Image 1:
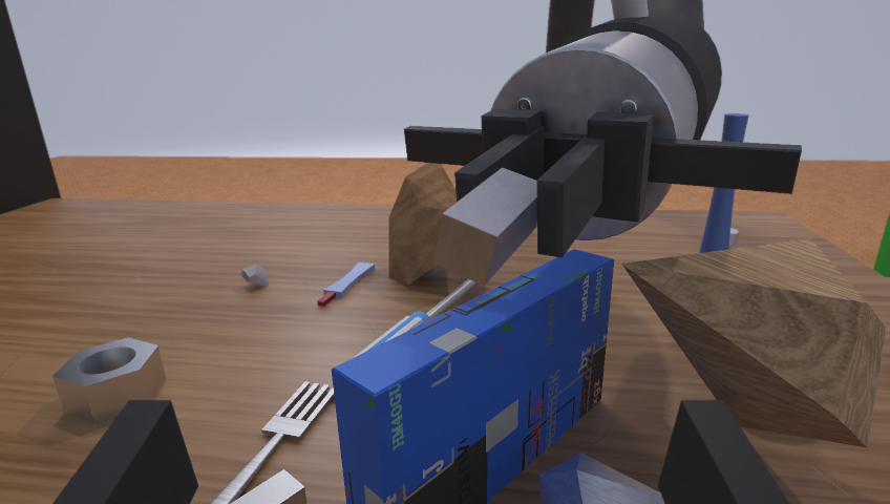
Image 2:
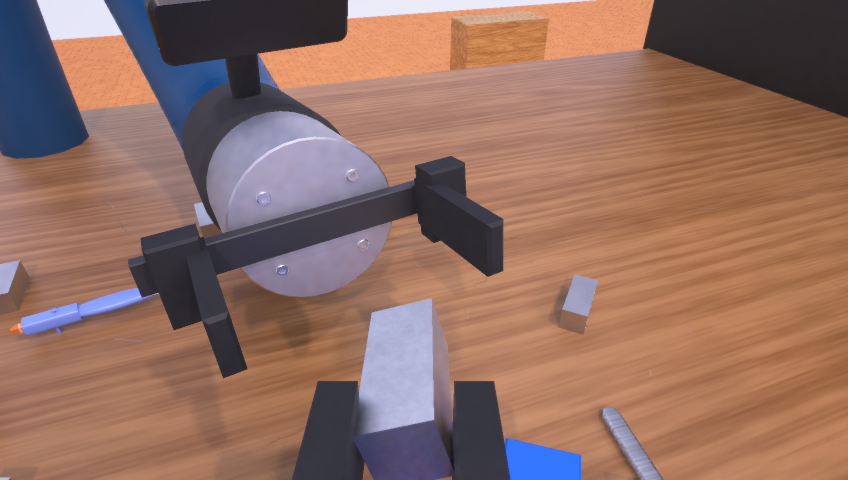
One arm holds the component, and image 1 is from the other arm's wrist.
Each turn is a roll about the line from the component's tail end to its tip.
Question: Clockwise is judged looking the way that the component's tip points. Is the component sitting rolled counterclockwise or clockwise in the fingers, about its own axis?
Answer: counterclockwise

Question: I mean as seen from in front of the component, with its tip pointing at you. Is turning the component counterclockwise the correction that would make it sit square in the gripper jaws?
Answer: yes

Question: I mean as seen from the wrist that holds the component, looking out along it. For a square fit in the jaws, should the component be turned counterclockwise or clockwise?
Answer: clockwise

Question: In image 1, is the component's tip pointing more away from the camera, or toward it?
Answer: toward
